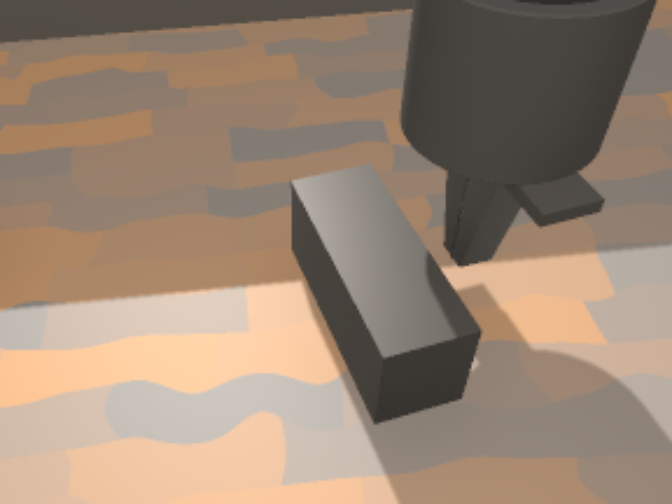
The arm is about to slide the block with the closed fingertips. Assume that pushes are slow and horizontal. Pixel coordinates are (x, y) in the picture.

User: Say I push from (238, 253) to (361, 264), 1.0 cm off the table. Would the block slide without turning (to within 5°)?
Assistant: No
